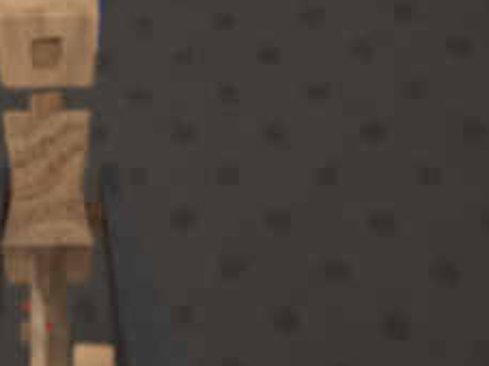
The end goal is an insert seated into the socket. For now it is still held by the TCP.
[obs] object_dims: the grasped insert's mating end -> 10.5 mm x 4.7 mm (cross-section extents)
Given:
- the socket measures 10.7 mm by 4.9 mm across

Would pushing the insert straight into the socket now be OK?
Yes. It's lined up and straight, so push it straight in.
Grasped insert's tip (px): [47, 107]
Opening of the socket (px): [46, 54]
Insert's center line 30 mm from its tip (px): [49, 304]
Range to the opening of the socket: 11.5 cm

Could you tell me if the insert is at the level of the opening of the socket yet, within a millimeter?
No
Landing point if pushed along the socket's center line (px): [46, 54]
